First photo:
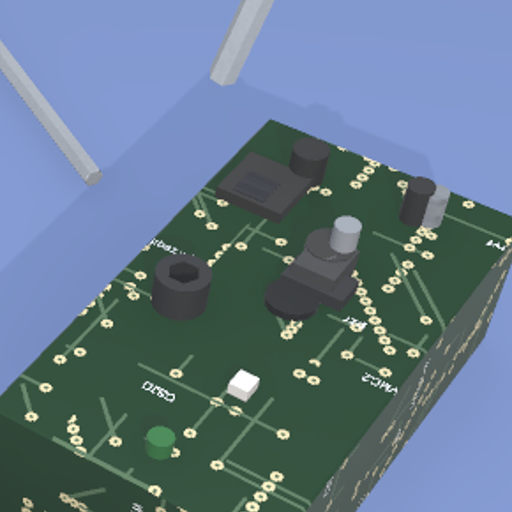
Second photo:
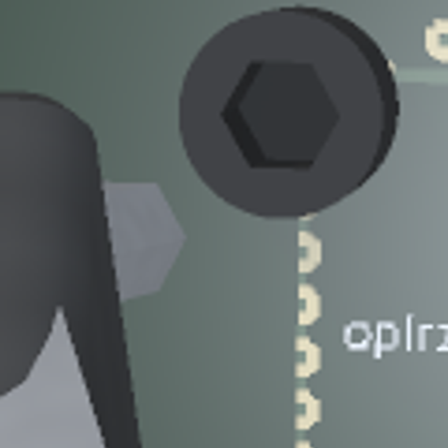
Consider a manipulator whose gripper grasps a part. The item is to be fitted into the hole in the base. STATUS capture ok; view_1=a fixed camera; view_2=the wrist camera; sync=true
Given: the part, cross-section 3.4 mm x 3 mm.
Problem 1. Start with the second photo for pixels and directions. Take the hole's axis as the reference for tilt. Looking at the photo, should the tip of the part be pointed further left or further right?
It should be pointed further left.
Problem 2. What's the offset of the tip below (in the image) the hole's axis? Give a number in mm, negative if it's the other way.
+2
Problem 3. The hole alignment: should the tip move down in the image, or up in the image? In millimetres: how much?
2 mm up
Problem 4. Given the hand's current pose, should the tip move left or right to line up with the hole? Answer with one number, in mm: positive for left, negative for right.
0
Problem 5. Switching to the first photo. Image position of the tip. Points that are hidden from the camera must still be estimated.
(221, 77)
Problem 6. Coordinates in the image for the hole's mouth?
(183, 272)
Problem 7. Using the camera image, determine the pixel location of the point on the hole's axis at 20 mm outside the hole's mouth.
(205, 147)
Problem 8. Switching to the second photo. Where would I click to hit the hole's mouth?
(280, 115)
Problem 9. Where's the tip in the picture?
(132, 235)
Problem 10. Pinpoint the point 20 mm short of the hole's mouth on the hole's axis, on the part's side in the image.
(184, 156)
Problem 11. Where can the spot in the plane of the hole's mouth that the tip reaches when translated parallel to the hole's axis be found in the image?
(283, 159)
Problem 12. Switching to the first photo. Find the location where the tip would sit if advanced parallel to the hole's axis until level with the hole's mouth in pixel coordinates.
(188, 265)
